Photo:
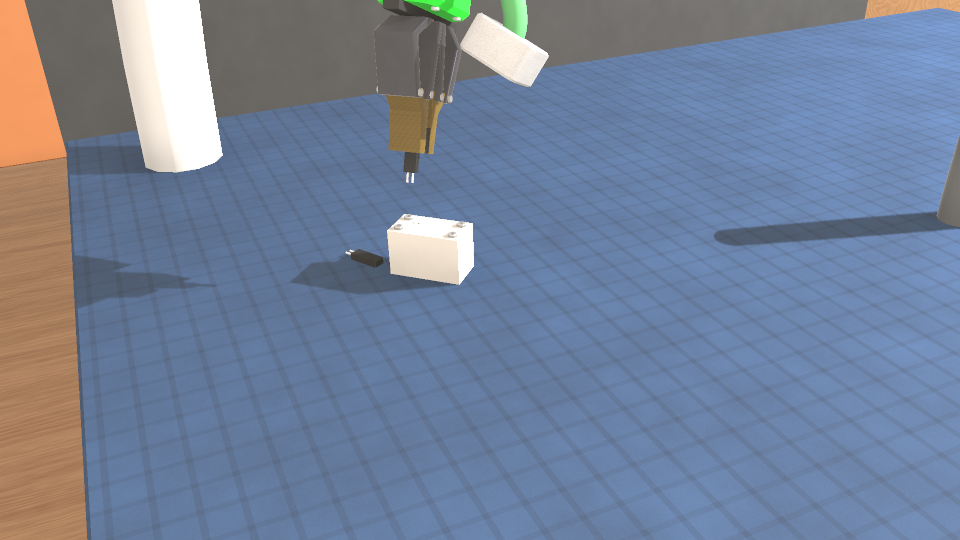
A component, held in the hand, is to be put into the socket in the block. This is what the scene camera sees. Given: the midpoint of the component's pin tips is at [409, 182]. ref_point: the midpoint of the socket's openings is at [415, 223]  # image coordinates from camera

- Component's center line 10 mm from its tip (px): [411, 166]
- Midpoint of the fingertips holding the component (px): [411, 152]
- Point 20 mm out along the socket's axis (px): [413, 194]
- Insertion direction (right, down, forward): [0.03, 0.88, 0.48]
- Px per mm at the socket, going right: 1.6
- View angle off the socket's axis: 65 deg
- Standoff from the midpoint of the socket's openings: 29.4 mm
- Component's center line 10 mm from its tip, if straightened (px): [408, 167]

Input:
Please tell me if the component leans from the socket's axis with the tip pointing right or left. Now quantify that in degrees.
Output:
9 deg left

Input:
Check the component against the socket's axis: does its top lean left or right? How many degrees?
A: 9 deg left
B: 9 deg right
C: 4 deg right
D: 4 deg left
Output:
B

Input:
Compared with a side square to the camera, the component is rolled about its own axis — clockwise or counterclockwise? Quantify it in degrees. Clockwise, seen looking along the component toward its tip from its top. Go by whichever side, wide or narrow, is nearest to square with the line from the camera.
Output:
Can't tell exactly from this view: somewhere between 75 deg clockwise and 16 deg clockwise. A closer look or another angle would help.

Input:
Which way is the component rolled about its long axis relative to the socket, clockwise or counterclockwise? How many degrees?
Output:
Unclear from this view: probably between 19 deg clockwise and 39 deg counterclockwise. I'd look again from closer, or from another side.

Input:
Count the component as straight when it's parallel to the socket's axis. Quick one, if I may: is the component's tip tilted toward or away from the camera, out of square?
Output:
Toward

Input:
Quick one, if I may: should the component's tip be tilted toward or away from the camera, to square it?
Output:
Away
